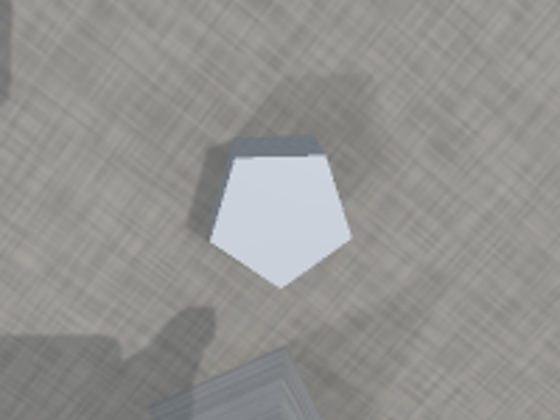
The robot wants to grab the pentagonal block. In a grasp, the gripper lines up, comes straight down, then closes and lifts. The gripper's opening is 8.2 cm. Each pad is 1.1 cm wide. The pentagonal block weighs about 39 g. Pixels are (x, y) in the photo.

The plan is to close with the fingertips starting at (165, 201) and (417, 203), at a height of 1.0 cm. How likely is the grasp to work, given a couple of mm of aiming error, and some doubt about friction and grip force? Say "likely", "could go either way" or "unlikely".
likely
